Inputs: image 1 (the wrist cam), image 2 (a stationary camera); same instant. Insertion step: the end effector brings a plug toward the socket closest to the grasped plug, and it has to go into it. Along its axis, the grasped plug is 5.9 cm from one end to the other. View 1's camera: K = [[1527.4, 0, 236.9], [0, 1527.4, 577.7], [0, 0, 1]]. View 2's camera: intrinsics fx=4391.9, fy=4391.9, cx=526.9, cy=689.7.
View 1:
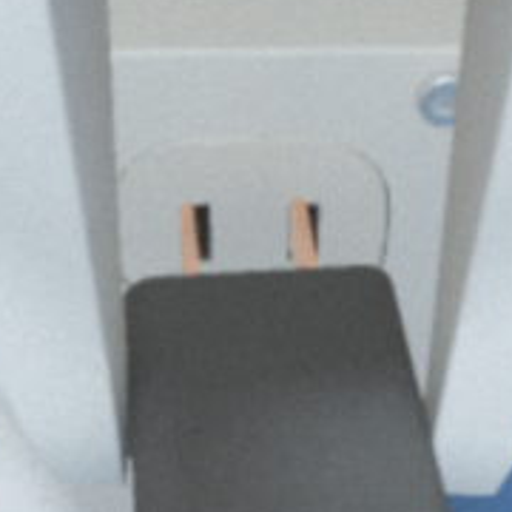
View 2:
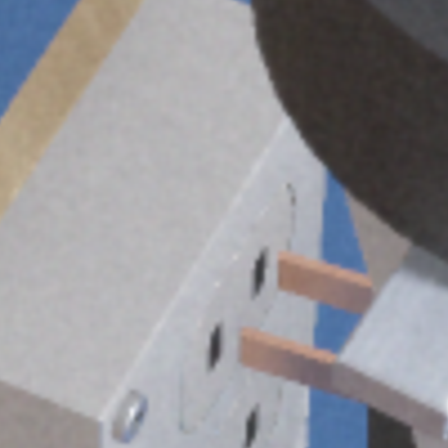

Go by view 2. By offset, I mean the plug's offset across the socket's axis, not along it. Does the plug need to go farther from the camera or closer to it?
Farther from the camera, by 4.0 mm.
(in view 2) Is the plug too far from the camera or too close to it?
Too close to the camera, by 4.0 mm.
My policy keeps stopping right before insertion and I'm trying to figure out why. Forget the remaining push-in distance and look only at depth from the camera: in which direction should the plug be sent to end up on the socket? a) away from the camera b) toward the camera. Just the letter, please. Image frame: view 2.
a
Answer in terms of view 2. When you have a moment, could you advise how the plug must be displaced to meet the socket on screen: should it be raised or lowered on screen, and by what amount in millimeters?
Lowered, 1.4 mm
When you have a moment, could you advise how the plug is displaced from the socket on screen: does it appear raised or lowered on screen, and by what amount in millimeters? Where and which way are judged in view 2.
Raised, 1.4 mm
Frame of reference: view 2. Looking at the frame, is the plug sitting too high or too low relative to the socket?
Too high
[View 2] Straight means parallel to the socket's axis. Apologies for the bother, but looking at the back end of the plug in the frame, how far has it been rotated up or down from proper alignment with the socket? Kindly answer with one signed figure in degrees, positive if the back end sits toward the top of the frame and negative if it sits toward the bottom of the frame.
+5.1°
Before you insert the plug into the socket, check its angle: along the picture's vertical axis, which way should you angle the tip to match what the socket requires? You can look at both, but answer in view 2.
Up
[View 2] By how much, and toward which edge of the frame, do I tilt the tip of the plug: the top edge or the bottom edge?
5.1° toward the top edge
